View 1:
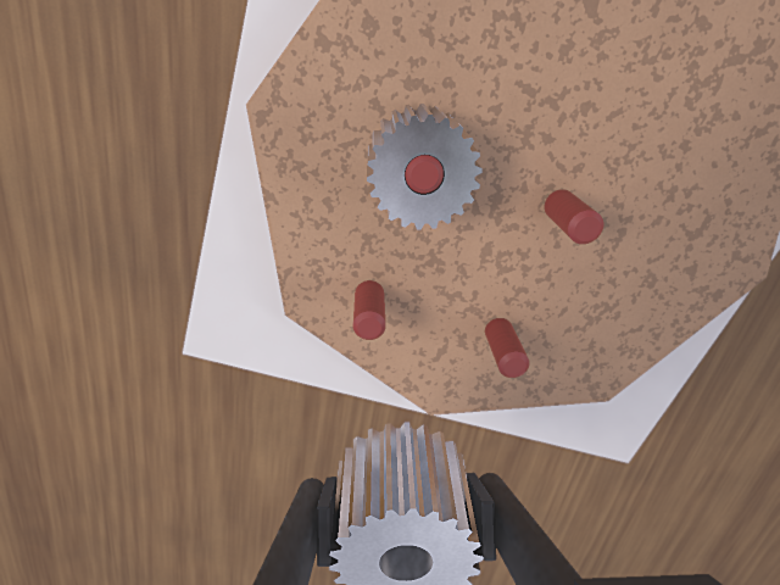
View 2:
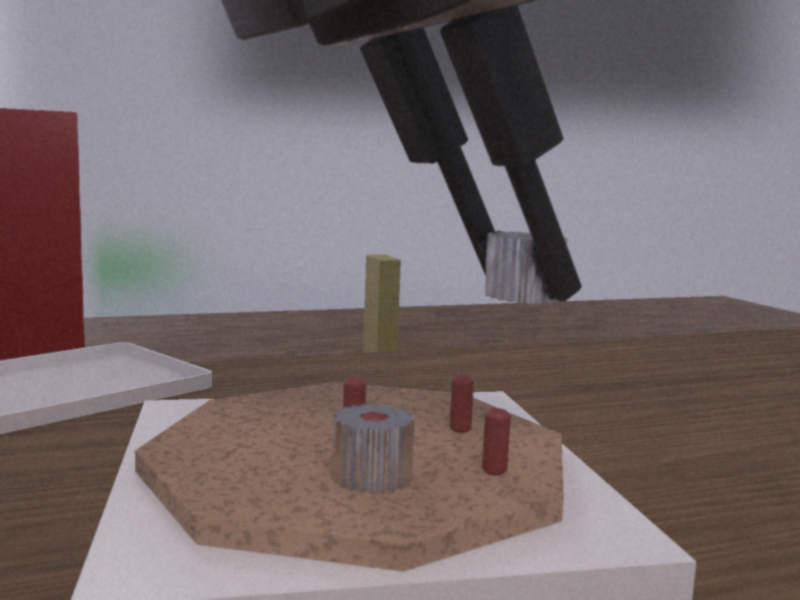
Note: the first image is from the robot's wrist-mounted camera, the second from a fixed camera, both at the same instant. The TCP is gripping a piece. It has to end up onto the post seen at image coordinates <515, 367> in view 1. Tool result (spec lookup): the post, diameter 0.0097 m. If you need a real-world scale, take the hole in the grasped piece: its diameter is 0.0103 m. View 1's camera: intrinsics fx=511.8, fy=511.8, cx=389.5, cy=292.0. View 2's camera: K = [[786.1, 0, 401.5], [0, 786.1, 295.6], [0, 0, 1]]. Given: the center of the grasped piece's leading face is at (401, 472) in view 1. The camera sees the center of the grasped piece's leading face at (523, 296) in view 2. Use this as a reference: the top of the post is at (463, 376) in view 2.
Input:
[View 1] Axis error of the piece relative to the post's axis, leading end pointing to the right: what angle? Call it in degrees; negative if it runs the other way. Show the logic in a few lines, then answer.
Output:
Leading end at (401, 472)
20 mm back along its center line: (405, 549)
If it were straight, that would be at (406, 549)
The difference has a component of 1.4 px to the left
At about 5.07 px/mm, that's 1.4 / 5.07 = 0.3 mm
Its back end leans asin(0.3 / 20) = 1° that way, so its leading end points to the right
=> 1
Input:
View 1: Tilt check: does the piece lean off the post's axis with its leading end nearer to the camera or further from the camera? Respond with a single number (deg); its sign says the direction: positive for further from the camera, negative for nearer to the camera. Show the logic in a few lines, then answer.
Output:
Leading end at (401, 472)
20 mm back along its center line: (405, 549)
If it were straight, that would be at (406, 549)
The difference has a component of 0.7 px nearer to the camera
At about 3.52 px/mm, that's 0.7 / 3.52 = 0.2 mm
Its back end leans asin(0.2 / 20) = 1° that way, so its leading end points further from the camera
=> 1
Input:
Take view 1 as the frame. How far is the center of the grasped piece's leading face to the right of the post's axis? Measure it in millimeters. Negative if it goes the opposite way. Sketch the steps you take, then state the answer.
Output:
Leading end at (401, 472), post at (515, 367)
Gap along the axis ≈ 40.9 mm
Pushed straight on, it lands at (394, 369)
Its miss has a component of 117.5 px to the left
Scale that way ≈ 3.31 px/mm
Offset = 117.5 / 3.31 = 35.5 mm
=> -35.5
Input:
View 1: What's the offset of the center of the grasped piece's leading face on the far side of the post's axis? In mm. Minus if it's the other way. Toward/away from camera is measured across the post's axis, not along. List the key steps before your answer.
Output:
View 1: leading end at (401, 472), post at (515, 367)
View 2: leading end at (523, 296), post at (463, 376)
Let g be the gap along the axis, d the offset away from view 1's camera, and s the offset to the right in view 1
s ≈ -35.5 mm
In view 1 it looks 12.5 mm out along the axis: 0.61 g + 0.78 d + 0.14 s = 12.5
In view 2 it looks 31.5 mm out along the axis: 0.96 g + 0.2 d + 0.17 s = 31.5
Solving: g = 41.1 mm, d = -9.8 mm
=> -9.8
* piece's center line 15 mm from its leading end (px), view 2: (526, 257)
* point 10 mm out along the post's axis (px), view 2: (464, 354)
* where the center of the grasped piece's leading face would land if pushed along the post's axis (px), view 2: (516, 400)
